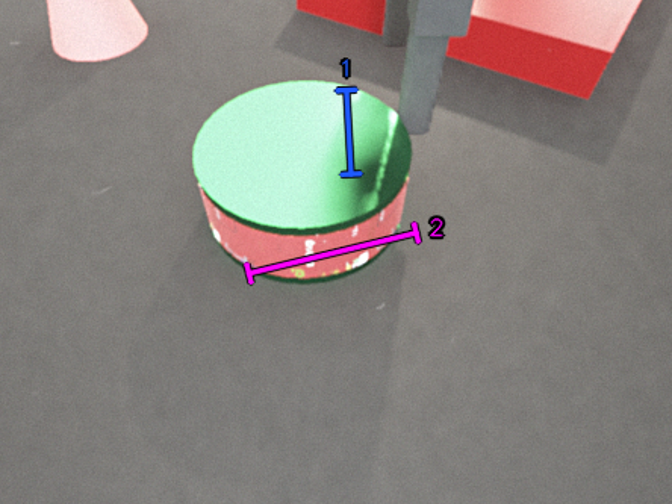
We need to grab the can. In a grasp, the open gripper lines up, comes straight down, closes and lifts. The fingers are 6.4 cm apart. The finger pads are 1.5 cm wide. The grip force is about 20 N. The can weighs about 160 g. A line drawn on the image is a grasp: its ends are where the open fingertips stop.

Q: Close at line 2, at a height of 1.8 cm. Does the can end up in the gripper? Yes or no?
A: No
